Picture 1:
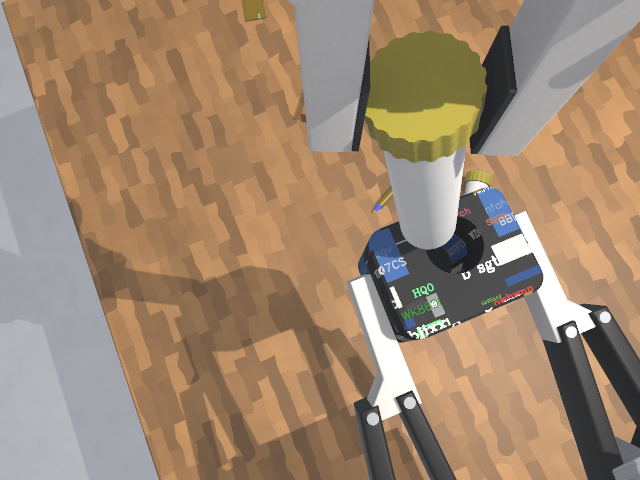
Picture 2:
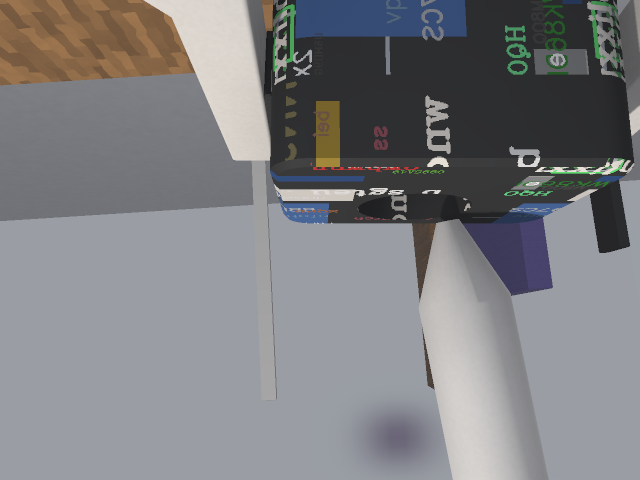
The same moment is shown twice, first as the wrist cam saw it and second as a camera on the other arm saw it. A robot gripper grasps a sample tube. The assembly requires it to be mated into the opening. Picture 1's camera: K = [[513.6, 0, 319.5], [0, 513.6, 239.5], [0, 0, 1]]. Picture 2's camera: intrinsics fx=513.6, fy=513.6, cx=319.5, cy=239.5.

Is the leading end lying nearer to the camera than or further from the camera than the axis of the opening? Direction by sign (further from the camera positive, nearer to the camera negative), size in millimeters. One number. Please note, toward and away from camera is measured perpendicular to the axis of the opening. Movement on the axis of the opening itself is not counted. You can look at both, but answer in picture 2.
7.8

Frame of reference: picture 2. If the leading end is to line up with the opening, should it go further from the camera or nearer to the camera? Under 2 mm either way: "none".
nearer

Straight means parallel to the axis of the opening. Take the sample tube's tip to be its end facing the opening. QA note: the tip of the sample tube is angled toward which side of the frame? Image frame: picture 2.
Left

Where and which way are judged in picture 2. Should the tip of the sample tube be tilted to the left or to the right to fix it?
The tip should be tilted to the right.

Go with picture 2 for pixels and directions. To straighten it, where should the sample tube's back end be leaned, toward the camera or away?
It should be leaned toward the camera.

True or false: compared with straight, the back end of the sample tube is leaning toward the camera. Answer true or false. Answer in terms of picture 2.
false
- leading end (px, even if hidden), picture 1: (428, 236)
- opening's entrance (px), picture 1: (454, 244)
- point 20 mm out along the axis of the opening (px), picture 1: (470, 231)
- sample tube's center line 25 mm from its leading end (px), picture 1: (427, 214)
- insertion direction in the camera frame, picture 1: [-0.02, 0.22, 0.97]
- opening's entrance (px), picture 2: (413, 208)
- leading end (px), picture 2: (447, 221)
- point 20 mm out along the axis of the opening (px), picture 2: (417, 311)
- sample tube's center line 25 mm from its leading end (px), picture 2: (471, 340)
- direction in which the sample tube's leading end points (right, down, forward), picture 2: [-0.19, -0.98, 0.03]
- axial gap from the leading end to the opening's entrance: 1.3 mm
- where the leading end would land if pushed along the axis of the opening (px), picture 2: (447, 214)
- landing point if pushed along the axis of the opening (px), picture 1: (427, 237)

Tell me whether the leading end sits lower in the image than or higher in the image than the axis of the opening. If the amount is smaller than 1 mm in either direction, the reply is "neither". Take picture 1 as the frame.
higher

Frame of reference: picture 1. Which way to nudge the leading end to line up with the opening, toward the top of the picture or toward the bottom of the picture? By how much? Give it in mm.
down, 2.7 mm
